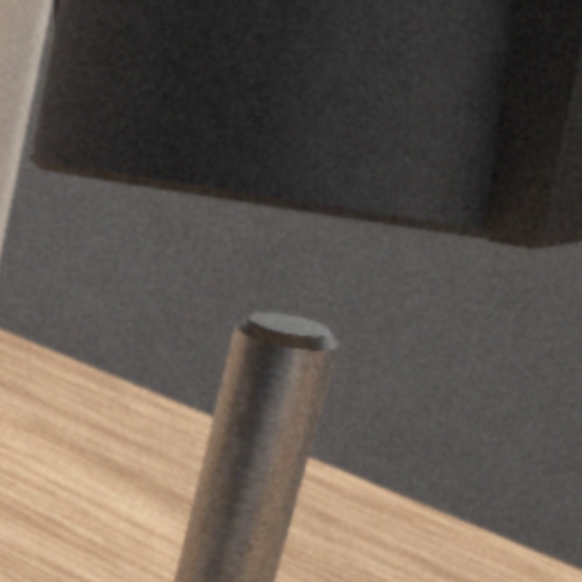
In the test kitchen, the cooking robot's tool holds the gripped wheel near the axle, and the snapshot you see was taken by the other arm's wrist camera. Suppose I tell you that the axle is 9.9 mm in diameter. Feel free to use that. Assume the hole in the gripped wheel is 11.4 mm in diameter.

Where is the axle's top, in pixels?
(289, 324)
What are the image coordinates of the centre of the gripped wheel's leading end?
(282, 206)
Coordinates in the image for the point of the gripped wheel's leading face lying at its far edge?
(285, 204)
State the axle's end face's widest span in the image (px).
82 px
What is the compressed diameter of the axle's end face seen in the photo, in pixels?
18 px
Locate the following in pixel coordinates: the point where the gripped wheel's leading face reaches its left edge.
(32, 167)
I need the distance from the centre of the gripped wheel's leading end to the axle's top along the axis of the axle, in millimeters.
12 mm
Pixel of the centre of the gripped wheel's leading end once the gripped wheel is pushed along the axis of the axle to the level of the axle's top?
(252, 325)
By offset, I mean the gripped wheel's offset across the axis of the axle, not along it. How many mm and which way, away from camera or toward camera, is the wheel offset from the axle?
3 mm toward the camera.
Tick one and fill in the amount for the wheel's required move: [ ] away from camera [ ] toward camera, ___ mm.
Away from camera, 3 mm
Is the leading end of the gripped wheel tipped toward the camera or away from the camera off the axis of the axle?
Toward
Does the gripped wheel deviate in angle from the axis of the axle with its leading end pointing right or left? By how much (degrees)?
Right, 1.2°
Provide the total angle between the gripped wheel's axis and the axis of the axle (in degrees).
9.0°
